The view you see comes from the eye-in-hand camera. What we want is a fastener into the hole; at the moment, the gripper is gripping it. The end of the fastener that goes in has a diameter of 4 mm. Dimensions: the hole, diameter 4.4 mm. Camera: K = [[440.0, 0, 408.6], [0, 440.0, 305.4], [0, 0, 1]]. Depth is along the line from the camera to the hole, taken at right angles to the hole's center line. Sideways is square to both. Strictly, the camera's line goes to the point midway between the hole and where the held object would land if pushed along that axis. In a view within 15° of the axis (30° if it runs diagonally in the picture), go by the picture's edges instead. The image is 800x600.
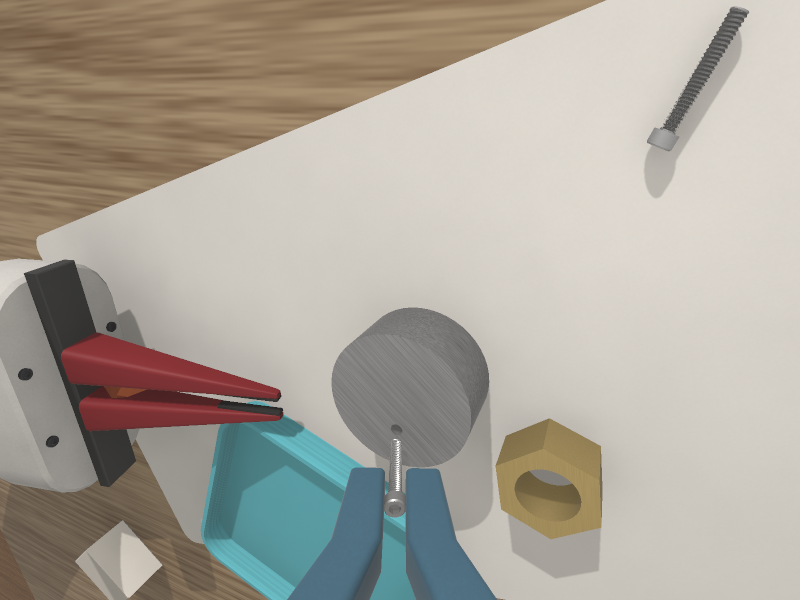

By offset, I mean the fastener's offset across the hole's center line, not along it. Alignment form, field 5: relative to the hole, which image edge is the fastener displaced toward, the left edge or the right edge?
Right edge
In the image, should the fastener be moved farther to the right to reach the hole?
No
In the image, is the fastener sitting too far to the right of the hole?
Yes
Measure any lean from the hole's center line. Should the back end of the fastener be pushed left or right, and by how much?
Left, 19°
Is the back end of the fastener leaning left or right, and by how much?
Right, 19°
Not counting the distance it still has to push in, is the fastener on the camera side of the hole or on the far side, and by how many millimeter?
On the far side, 1.6 mm.
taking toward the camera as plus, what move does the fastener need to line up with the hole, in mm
+1.6 mm
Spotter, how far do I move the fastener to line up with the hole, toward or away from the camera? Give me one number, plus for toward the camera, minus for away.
+1.6 mm
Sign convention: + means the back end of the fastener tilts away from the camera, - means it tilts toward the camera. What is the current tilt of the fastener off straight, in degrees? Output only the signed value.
-17
